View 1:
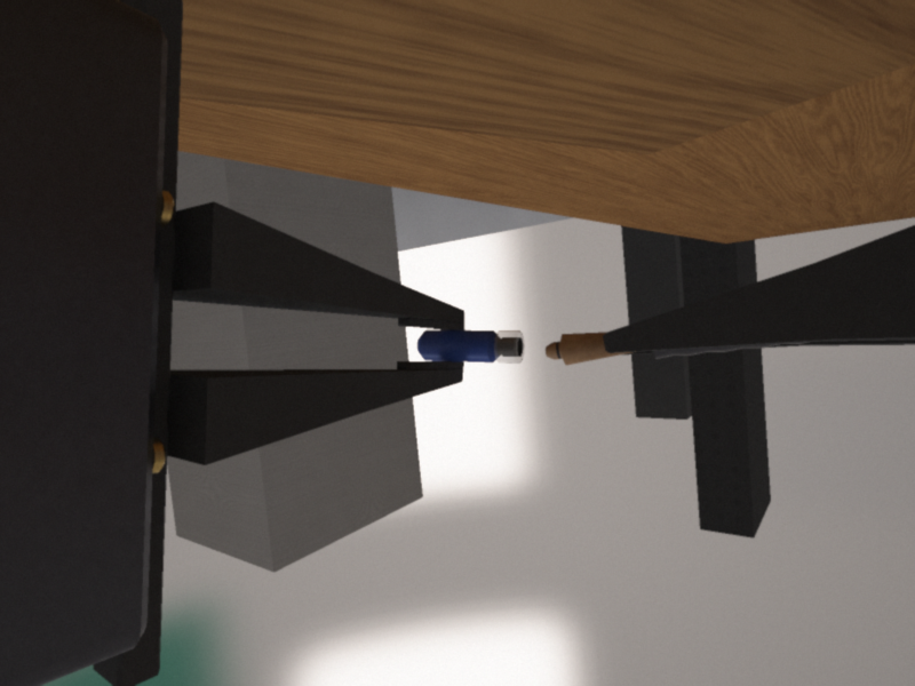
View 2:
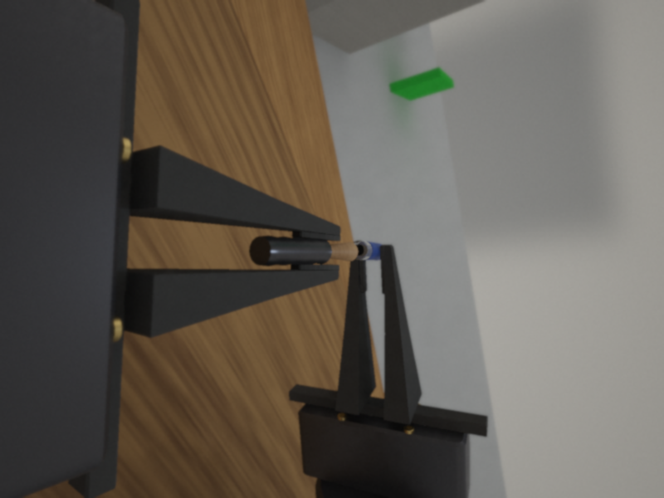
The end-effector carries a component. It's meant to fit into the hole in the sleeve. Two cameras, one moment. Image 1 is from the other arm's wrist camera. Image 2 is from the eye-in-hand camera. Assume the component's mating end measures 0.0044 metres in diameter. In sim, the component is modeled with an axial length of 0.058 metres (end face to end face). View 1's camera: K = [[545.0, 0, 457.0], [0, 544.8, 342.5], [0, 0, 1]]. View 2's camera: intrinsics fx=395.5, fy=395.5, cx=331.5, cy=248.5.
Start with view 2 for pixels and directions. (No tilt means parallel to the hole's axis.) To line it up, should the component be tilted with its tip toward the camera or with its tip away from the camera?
Tilt it 8° with its tip away from the camera.

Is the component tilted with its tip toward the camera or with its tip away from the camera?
It's tilted 8° with its tip toward the camera.

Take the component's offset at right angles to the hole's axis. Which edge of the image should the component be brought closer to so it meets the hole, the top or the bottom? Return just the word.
top

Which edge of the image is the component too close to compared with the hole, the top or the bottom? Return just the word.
bottom

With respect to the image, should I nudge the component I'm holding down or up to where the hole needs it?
up

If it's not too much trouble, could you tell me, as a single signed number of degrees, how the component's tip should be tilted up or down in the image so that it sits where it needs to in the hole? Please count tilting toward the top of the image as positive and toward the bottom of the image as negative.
-2°

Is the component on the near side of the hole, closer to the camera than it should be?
Yes
